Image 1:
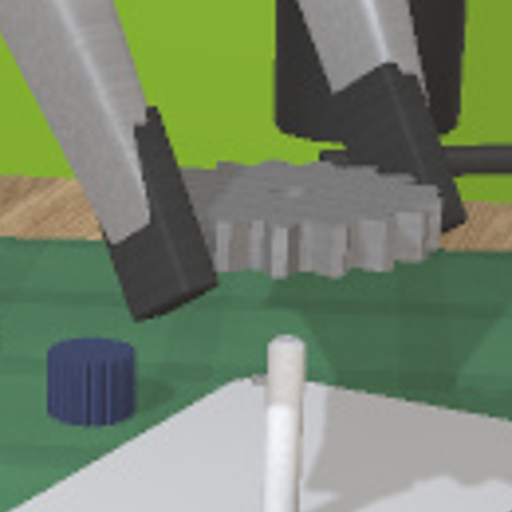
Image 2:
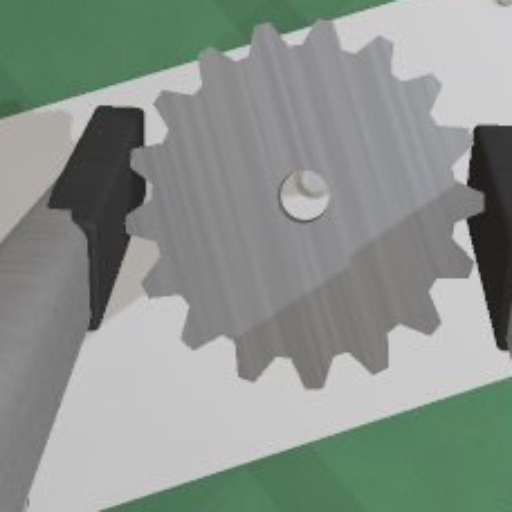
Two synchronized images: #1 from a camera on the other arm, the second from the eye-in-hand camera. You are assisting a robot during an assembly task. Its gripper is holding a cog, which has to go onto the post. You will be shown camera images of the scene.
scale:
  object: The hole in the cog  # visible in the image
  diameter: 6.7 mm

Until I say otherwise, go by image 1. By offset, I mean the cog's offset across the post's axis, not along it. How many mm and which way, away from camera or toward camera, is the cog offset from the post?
2 mm away from the camera.

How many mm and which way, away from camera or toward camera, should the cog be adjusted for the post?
2 mm toward the camera.

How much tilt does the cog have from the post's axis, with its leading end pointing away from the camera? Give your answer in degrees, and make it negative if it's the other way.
-1
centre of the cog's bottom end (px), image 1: (287,237)
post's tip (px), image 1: (287,339)
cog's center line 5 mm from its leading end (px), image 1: (289,206)
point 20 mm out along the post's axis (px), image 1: (292,215)
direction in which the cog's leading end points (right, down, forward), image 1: [0.00, 0.91, 0.40]
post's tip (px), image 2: (314,179)
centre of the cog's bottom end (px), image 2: (305,194)
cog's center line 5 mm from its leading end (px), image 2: (304,195)
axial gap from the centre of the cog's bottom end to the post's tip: 16 mm
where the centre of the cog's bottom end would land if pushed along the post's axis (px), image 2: (307,191)
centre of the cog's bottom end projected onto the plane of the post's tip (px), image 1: (283,335)
